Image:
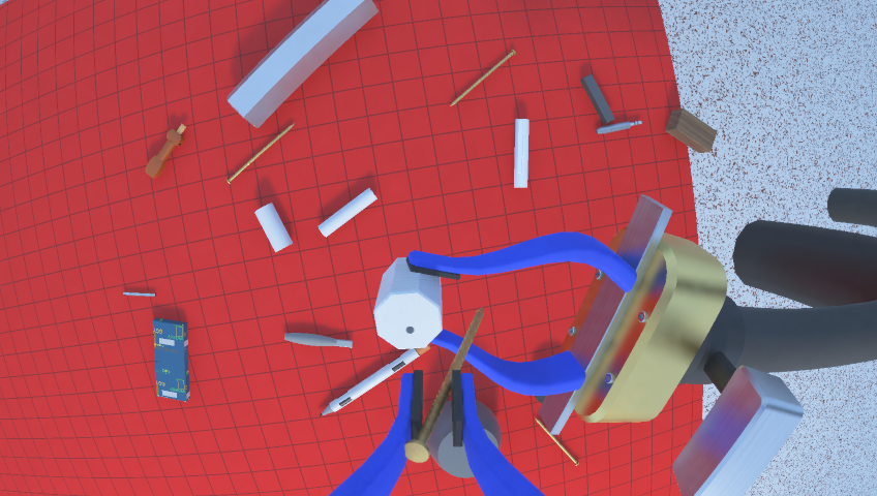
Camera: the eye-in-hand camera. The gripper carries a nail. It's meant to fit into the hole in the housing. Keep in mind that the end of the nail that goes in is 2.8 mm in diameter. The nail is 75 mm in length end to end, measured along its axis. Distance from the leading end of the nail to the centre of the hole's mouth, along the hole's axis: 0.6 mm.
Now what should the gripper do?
Tilt the nail's rear end 16° right, pivoting on its tip. Shift the nail 26.0 mm left and 8.7 mm to the far side. Then push it straight in.

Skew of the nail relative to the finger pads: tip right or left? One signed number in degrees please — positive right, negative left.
+16

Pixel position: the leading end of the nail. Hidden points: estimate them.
[482, 307]

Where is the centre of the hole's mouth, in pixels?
[410, 330]

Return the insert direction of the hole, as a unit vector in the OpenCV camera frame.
[0.00, -0.36, 0.93]

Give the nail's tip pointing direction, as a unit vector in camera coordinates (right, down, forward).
[0.27, -0.33, 0.90]

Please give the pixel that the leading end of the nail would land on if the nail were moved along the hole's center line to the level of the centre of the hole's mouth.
[482, 306]
